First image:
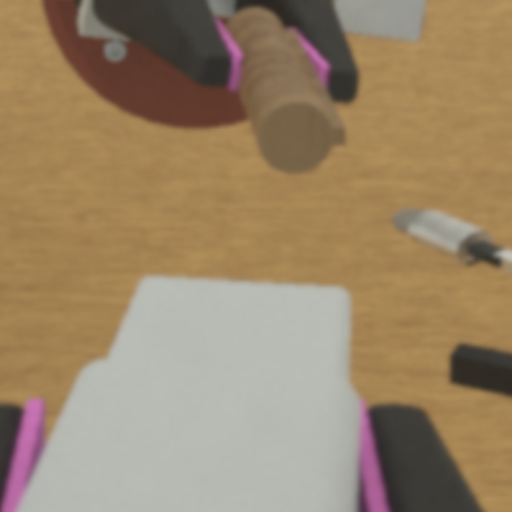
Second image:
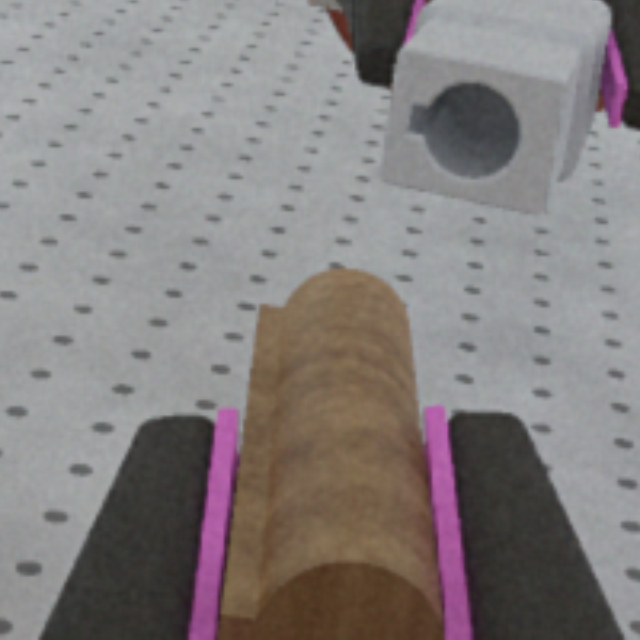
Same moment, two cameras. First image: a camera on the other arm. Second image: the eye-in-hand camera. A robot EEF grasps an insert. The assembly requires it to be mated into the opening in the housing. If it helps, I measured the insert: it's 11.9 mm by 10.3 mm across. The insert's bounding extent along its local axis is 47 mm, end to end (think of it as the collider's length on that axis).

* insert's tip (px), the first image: [295, 138]
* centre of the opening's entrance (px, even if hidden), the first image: [243, 361]
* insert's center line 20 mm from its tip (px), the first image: [275, 89]
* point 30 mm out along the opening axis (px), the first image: [273, 234]
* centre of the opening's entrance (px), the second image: [470, 131]
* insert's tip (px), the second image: [343, 332]
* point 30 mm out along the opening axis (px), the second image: [421, 208]
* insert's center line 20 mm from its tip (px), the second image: [345, 441]
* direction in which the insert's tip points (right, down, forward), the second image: [-0.02, -0.09, 1.00]
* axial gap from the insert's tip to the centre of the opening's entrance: 63.5 mm
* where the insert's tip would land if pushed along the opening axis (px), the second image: [471, 132]
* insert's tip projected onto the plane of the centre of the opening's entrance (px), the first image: [242, 362]
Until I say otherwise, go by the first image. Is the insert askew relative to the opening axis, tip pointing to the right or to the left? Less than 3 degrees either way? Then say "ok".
right
